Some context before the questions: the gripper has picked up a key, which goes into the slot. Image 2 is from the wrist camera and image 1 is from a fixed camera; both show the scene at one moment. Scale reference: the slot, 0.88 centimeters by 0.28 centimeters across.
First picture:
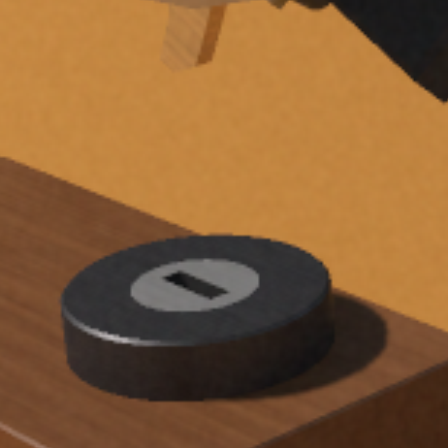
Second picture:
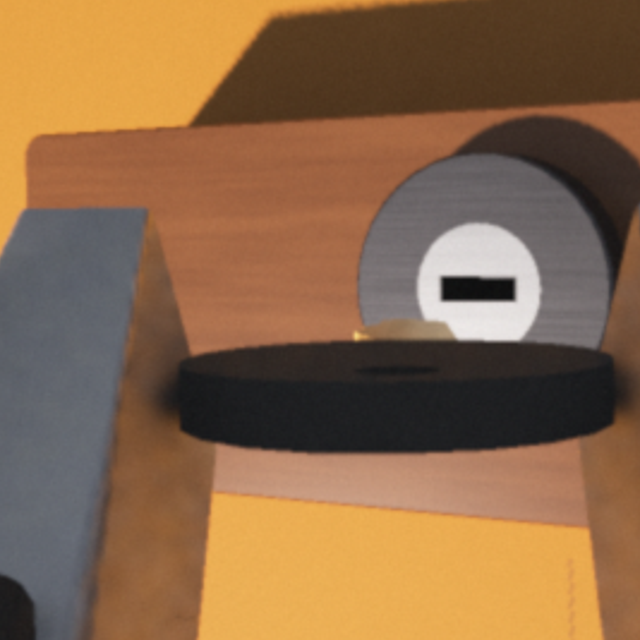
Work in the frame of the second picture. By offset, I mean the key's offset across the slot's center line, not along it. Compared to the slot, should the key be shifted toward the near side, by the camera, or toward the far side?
Toward the far side, 2.7 mm.
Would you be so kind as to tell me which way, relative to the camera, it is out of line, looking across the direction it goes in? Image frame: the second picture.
Toward the camera
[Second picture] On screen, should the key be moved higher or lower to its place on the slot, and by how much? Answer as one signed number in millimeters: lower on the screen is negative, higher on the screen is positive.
+2.7 mm
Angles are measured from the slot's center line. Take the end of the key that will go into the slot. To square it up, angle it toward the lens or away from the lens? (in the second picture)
Toward the lens
